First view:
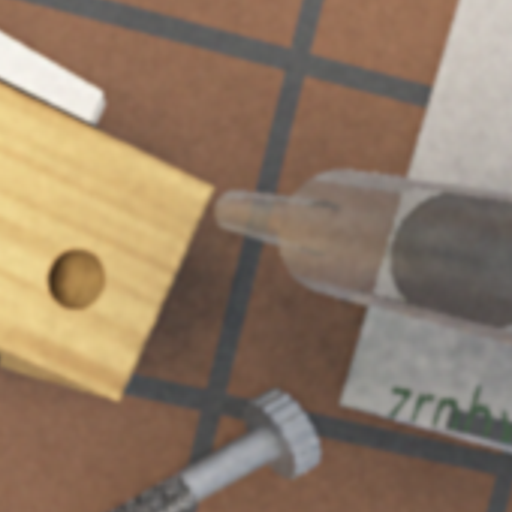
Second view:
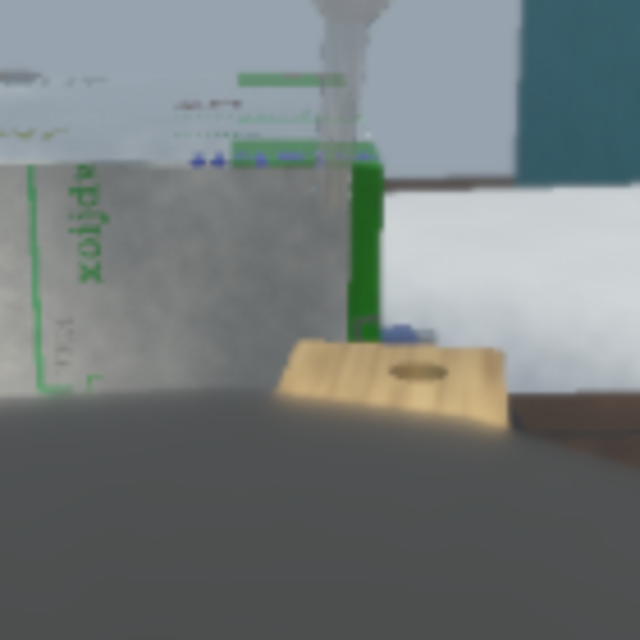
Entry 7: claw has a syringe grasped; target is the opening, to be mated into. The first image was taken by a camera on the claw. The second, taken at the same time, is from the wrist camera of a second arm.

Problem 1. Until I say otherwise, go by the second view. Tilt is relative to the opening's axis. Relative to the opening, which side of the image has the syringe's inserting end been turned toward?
Left
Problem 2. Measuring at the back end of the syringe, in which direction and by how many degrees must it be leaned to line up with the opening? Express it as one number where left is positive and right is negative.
+5°
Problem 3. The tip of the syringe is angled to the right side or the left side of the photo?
It is angled to the left side.
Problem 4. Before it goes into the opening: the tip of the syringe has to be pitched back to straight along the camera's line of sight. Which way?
Toward the lens
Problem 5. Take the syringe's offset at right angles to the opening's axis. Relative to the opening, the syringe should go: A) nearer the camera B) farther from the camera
A
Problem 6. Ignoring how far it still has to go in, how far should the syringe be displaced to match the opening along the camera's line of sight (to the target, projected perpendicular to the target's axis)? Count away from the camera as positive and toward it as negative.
-5 mm
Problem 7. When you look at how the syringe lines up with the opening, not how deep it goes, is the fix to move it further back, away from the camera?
No
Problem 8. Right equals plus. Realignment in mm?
9 mm
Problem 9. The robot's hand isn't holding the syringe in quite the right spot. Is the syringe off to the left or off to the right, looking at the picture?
It's off to the left.
